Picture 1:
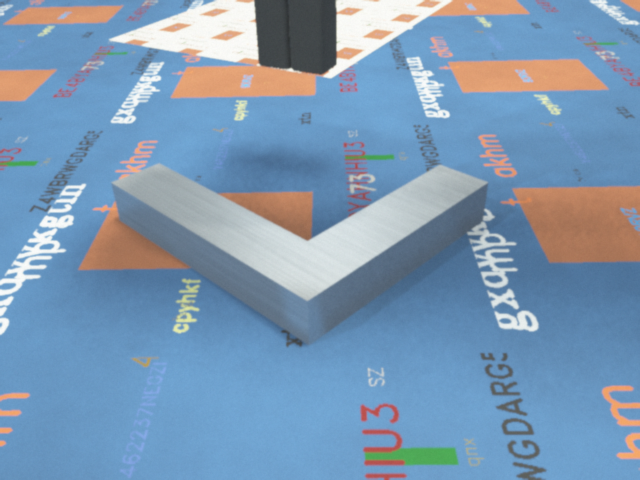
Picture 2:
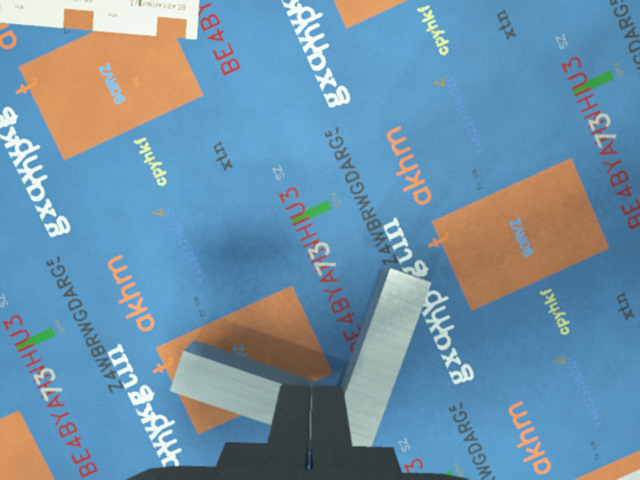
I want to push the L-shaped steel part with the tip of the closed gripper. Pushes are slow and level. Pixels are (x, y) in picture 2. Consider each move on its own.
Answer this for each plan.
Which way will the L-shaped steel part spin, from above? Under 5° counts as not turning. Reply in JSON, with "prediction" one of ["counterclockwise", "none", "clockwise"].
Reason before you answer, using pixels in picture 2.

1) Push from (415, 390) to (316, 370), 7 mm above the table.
Center of mass: (320, 373)
The line of the push goes through the center of mass.
That leaves almost no lever to turn it.
Answer: {"prediction": "none"}

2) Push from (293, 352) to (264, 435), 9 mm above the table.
Center of mass: (320, 373)
Looking along the push, its line passes 20 mm right of the center of mass.
Pushing on the right turns it counterclockwise.
Answer: {"prediction": "counterclockwise"}
